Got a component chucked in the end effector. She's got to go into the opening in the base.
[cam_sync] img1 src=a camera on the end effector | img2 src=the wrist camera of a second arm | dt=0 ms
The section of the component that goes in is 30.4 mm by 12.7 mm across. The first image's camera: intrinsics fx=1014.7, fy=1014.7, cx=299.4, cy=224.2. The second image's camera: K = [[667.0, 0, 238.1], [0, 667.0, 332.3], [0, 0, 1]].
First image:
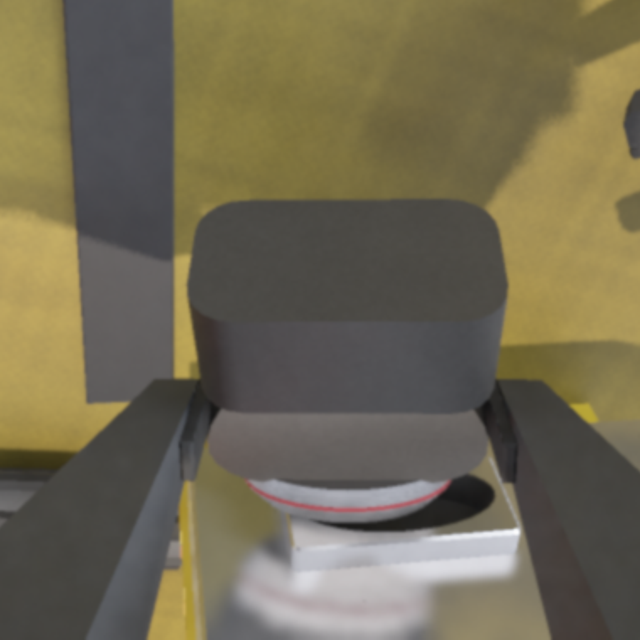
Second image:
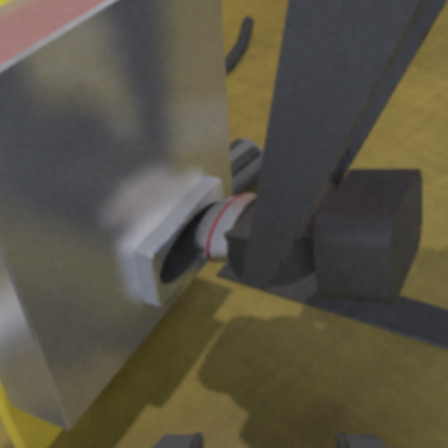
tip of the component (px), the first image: (347, 490)
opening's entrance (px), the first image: (397, 497)
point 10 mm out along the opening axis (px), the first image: (403, 448)
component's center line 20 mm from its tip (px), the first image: (346, 407)
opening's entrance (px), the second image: (192, 241)
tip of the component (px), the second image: (215, 226)
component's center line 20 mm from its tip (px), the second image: (289, 229)
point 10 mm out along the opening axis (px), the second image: (227, 252)
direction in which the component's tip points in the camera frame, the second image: [-0.91, -0.10, 0.40]
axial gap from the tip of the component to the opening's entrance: 2.3 mm
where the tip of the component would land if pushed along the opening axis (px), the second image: (207, 224)
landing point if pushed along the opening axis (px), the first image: (346, 501)
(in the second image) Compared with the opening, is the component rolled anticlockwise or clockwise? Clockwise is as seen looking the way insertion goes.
clockwise
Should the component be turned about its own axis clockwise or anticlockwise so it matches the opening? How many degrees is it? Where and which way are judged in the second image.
10° anticlockwise
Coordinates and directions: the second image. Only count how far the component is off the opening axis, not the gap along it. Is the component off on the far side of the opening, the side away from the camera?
Yes
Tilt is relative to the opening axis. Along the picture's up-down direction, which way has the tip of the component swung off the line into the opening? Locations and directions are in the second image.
Downward
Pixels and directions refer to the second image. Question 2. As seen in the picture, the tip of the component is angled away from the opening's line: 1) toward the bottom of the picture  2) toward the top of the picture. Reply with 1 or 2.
1
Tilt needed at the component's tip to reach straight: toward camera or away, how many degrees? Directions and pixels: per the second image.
Toward, 2°
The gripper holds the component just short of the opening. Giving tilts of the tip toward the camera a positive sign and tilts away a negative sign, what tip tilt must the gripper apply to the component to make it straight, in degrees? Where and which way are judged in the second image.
+2°
